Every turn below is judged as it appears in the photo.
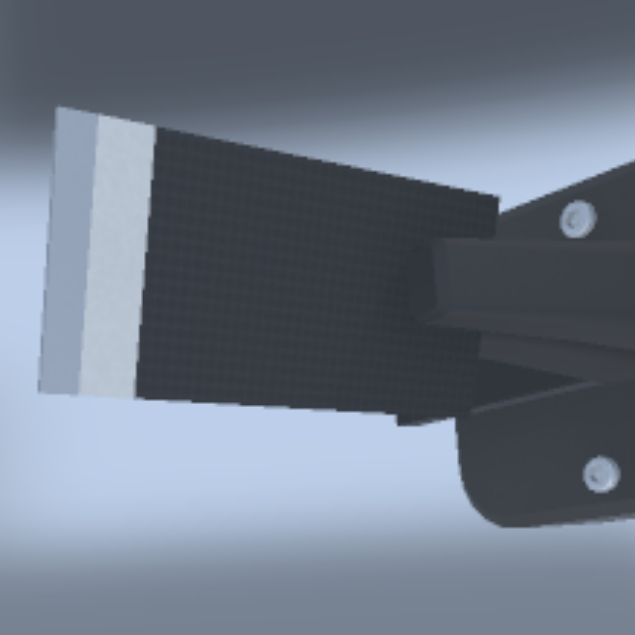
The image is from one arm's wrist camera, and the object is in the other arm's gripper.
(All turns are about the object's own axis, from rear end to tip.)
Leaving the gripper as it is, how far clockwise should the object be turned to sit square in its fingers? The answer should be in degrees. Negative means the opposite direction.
-15
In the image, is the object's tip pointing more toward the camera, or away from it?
toward
